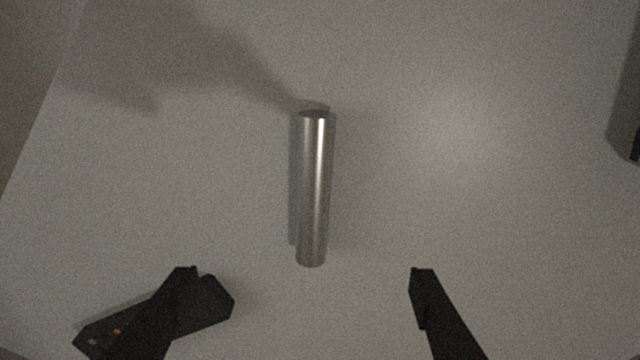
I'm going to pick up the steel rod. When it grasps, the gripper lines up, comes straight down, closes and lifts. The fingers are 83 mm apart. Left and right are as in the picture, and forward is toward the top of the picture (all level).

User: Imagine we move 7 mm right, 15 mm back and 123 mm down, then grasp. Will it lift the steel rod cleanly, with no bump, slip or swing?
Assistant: Yes

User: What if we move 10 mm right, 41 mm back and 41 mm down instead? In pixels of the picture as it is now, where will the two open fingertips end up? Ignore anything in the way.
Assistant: (254, 284) and (403, 286)

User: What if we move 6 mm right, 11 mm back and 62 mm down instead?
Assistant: (251, 218) and (394, 219)
